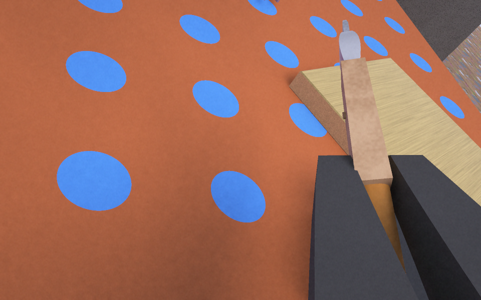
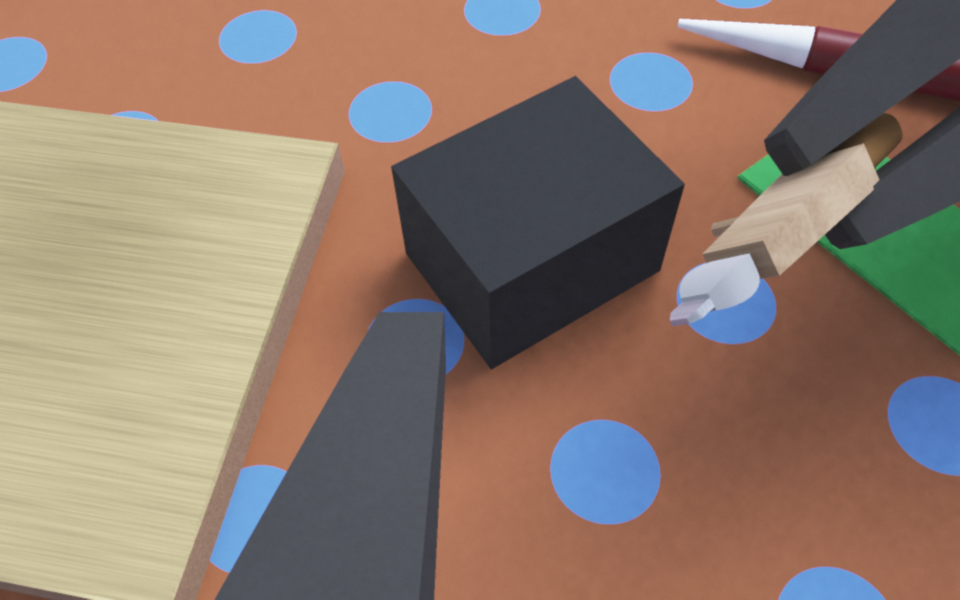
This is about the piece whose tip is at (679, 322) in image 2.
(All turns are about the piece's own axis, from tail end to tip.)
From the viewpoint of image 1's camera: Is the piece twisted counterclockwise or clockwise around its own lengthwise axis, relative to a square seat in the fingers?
counterclockwise
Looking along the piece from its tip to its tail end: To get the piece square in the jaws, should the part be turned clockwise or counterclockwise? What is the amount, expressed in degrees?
counterclockwise, 12.1°
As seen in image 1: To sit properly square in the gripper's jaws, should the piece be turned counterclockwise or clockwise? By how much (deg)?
clockwise, 12.1°
